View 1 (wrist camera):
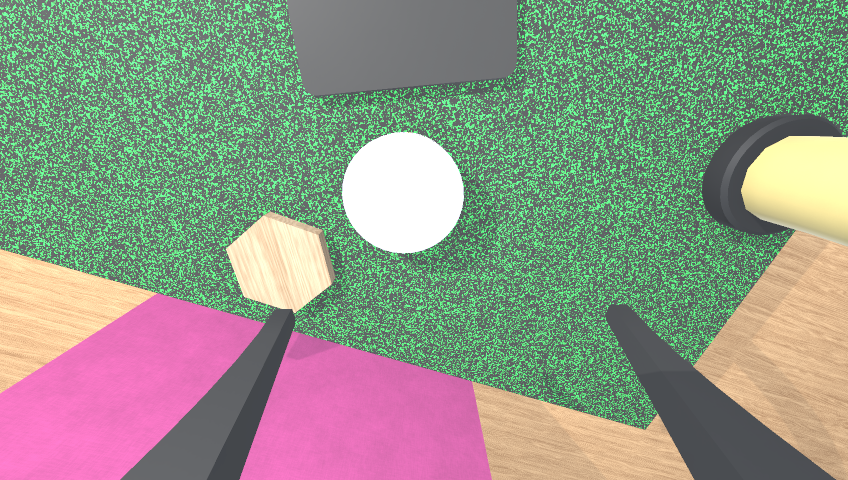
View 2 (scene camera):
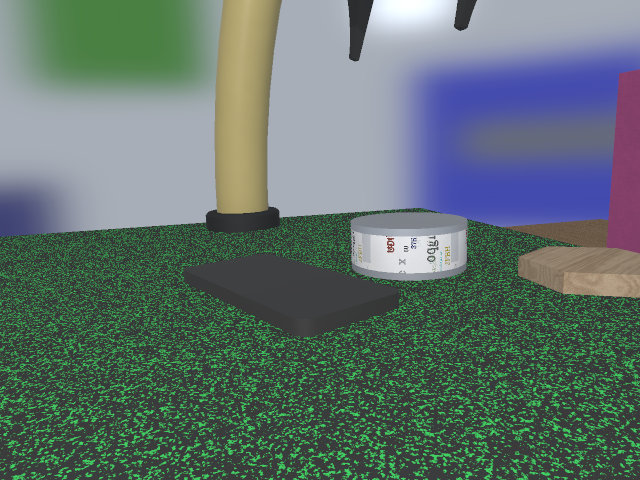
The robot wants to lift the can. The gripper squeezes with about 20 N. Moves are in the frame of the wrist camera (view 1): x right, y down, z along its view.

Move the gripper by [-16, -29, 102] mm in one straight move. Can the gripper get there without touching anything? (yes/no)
yes

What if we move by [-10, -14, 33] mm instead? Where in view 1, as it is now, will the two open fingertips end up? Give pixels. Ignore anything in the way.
[301, 267] and [544, 264]

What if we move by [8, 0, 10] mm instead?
[327, 308] and [614, 304]

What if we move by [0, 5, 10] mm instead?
[304, 321] and [592, 317]

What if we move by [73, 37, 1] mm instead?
[505, 419] and [814, 414]
